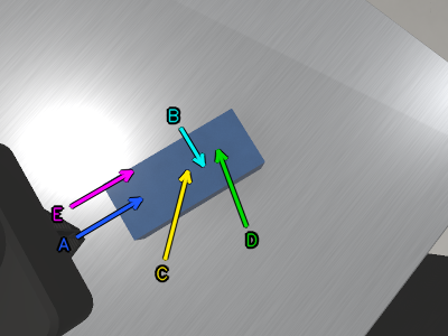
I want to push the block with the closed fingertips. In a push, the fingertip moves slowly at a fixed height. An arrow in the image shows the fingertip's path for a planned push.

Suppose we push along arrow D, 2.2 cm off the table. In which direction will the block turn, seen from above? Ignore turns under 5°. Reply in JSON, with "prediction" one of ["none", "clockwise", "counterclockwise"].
{"prediction": "counterclockwise"}
